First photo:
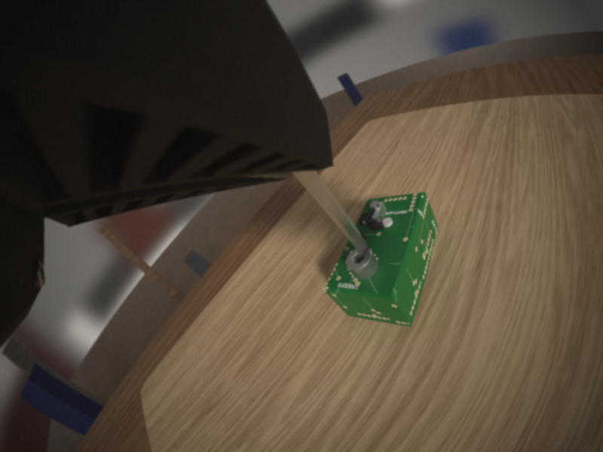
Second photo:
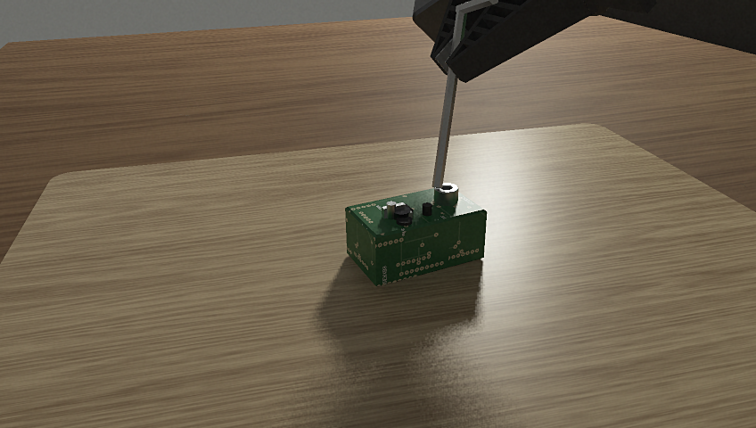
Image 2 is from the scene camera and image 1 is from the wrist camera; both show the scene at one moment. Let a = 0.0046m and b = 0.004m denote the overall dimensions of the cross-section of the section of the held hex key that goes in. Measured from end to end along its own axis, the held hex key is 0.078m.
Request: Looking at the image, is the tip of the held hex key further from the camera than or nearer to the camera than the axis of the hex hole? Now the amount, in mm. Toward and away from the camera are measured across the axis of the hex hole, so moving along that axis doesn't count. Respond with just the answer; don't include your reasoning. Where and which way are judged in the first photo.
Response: further, 3.3 mm
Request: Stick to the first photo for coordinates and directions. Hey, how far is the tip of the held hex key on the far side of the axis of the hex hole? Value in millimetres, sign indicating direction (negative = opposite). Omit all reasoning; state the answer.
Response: 3.3
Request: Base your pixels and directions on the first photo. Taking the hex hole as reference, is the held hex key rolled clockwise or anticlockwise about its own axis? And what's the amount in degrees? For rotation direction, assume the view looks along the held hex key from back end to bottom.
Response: Can't tell exactly from this view: somewhere between 31° clockwise and 3° clockwise. A closer look or another angle would help.
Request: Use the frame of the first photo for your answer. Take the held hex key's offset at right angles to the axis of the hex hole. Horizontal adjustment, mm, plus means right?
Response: -3.5 mm
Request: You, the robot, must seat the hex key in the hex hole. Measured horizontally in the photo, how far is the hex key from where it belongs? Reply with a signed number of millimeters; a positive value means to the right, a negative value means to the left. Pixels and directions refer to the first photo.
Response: +3.5 mm
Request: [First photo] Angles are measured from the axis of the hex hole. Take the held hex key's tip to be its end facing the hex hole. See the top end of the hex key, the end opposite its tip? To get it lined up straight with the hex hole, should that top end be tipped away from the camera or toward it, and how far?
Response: Away from the camera, 21 degrees.
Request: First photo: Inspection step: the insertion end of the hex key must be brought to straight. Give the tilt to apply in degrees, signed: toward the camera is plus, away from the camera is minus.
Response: 21°
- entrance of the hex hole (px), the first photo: (358, 257)
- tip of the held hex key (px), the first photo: (361, 245)
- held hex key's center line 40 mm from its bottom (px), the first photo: (313, 182)
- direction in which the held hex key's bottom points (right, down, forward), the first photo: [0.48, 0.45, 0.75]
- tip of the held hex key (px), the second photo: (436, 187)
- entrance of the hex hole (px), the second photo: (446, 187)
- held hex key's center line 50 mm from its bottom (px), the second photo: (453, 70)
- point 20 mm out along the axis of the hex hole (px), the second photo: (448, 144)
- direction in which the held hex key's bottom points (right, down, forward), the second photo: [-0.13, 0.98, 0.12]
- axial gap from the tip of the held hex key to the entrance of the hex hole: 0.8 mm
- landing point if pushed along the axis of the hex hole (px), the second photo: (436, 189)
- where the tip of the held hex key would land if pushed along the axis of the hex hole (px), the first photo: (362, 247)
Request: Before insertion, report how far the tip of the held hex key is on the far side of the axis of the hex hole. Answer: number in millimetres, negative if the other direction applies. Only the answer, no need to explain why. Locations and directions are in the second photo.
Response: -2.6
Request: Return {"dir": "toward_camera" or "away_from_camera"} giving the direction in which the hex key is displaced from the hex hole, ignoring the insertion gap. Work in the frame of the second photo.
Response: {"dir": "toward_camera"}
